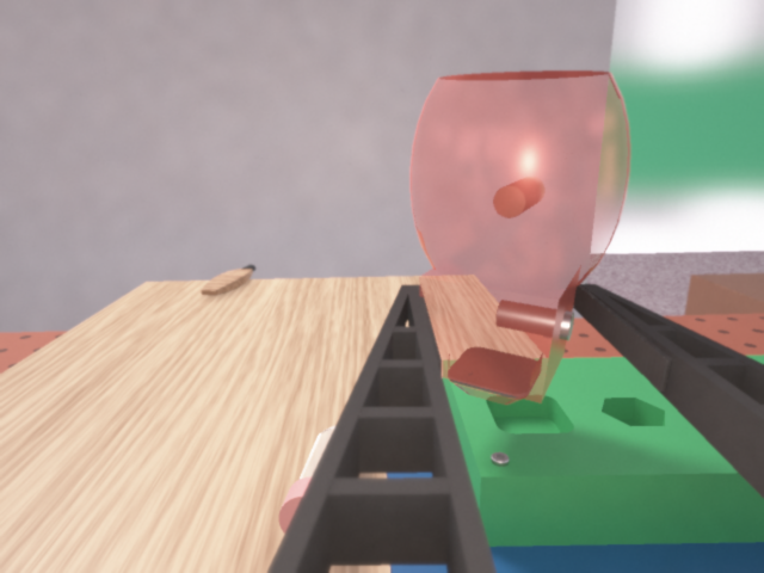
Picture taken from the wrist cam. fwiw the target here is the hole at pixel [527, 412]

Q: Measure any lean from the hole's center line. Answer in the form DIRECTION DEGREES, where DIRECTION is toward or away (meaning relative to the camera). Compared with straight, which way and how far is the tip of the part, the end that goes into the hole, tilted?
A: away 3
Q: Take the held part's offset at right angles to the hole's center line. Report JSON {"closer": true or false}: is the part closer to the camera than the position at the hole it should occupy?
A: {"closer": true}
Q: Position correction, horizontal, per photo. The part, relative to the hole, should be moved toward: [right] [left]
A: Right
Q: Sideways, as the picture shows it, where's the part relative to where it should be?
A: Too far left
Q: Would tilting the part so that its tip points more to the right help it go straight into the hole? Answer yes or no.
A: yes
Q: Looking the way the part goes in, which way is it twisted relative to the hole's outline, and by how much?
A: Clockwise, 30°
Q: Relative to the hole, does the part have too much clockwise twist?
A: Yes.
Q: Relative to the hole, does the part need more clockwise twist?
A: No.
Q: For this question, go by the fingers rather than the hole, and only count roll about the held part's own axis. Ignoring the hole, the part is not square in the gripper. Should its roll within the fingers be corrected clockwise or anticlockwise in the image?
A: Anticlockwise
